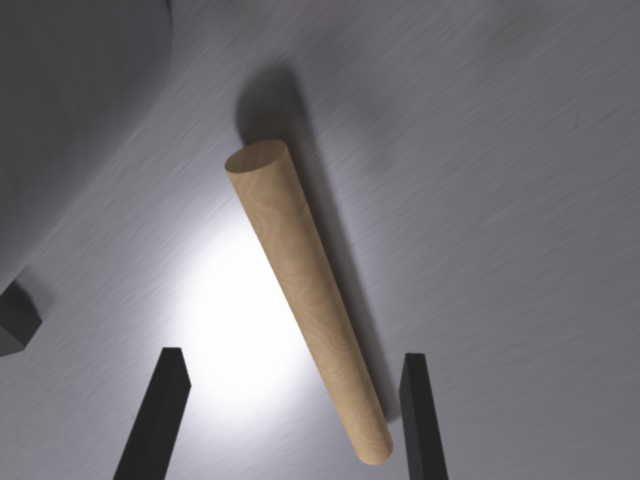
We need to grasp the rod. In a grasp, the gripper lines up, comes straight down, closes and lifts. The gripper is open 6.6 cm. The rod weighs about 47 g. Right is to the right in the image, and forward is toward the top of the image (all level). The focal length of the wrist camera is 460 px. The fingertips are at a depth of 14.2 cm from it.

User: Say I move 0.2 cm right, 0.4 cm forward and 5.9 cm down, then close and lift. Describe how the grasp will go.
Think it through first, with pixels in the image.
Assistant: Open fingertips: [229, 238] and [392, 241]
Their height above the table: 0.6 cm
Way in: clear.
The fingers overlap it by 1.6 cm from their tips.
Width at the pads: 2.7 cm
Once gripped, the pads press on it head-on.
Weight: about 47 g
Center of mass: [330, 338], 5.6 cm horizontally from the middle of where it's gripped
The pads can hold that.
Answer: It's held firmly, and lifts cleanly.

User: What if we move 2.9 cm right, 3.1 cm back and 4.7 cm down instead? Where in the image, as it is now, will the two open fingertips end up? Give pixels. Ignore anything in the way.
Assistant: [296, 321] and [450, 324]

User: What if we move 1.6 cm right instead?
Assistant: [239, 365] and [454, 371]

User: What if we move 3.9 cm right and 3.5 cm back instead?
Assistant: [313, 430] and [501, 435]

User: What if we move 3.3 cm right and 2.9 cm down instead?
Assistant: [301, 301] and [487, 305]
